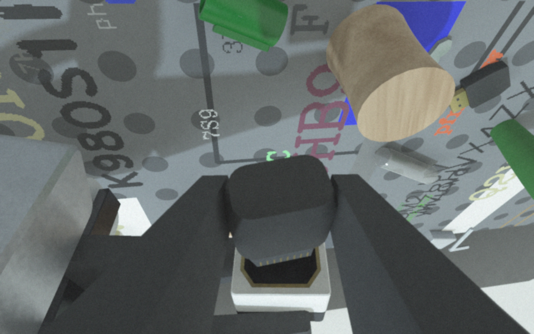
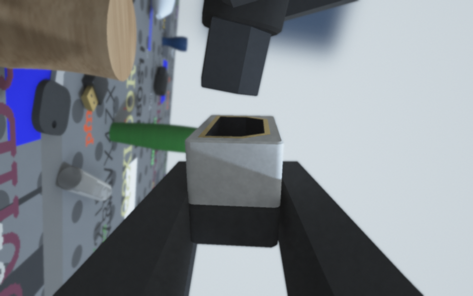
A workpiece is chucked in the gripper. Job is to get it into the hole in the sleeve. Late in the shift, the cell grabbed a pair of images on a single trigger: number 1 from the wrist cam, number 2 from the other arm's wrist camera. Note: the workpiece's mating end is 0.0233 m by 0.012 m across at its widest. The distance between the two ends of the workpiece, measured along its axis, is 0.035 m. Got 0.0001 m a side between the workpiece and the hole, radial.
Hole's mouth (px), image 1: [280, 265]
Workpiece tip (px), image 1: [279, 242]
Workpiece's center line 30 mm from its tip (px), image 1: [279, 196]
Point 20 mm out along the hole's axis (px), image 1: [280, 231]
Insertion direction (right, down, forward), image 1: [0.03, 0.70, 0.71]
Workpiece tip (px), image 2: [226, 87]
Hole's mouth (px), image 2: [238, 125]
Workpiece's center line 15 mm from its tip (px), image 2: [239, 18]
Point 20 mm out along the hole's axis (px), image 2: [239, 36]
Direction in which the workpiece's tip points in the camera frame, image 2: [-0.20, 0.94, 0.29]
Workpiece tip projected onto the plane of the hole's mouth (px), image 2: [226, 125]
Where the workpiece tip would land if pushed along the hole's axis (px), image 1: [280, 256]

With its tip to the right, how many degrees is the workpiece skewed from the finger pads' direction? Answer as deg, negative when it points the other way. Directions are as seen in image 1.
0

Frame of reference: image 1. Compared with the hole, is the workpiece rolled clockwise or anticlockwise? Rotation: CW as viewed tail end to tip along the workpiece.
Anticlockwise

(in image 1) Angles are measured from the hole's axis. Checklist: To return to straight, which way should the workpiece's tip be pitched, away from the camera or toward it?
The tip should be pitched 11° toward the camera.

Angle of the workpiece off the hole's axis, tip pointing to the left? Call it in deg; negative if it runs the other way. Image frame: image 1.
0

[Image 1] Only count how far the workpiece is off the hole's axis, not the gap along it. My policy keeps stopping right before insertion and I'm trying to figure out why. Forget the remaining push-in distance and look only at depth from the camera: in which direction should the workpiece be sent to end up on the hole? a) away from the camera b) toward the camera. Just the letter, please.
b

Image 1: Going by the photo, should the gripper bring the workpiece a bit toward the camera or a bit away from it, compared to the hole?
A bit toward the camera, 3.0 mm.
